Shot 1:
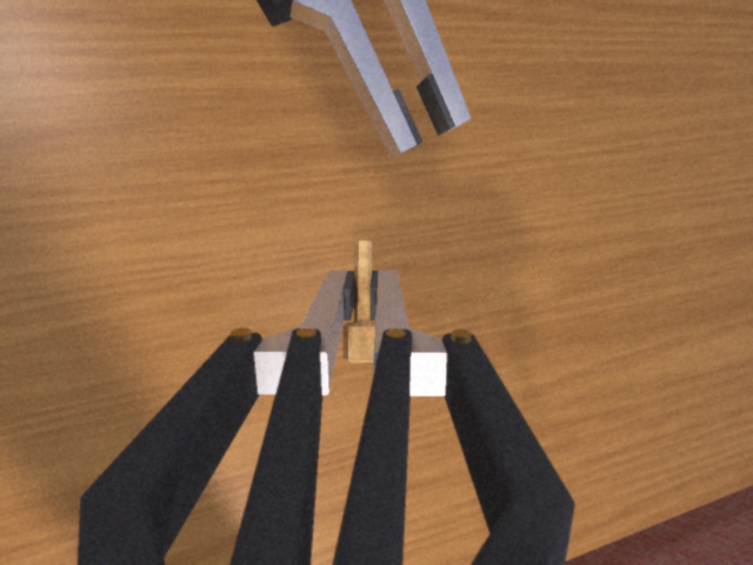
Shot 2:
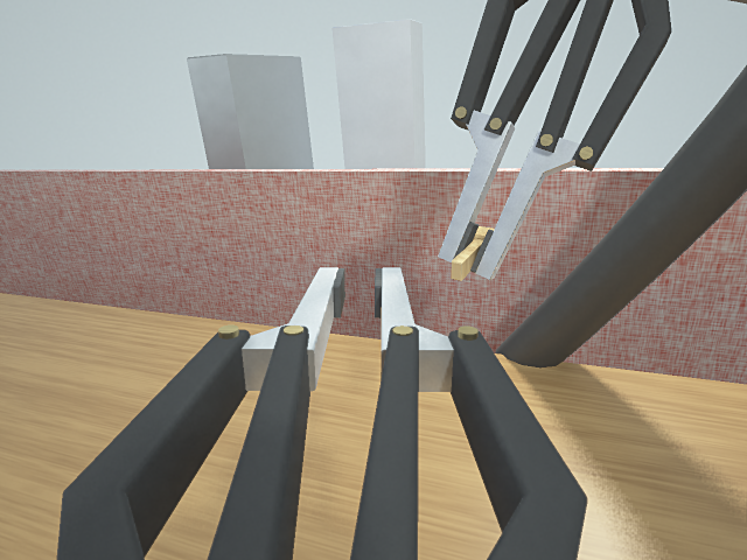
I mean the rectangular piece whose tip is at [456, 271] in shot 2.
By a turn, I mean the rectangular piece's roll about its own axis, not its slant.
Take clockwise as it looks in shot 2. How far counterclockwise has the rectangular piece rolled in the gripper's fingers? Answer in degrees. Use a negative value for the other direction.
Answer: 14
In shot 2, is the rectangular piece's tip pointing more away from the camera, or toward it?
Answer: toward
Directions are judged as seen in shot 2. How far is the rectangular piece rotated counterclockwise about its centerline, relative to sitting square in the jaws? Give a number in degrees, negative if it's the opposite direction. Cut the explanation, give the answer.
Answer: 14
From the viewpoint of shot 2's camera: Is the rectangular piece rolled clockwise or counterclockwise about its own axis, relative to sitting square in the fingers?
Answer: counterclockwise
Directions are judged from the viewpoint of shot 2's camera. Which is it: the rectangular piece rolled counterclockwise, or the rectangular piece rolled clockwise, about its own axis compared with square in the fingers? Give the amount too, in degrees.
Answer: 14° counterclockwise
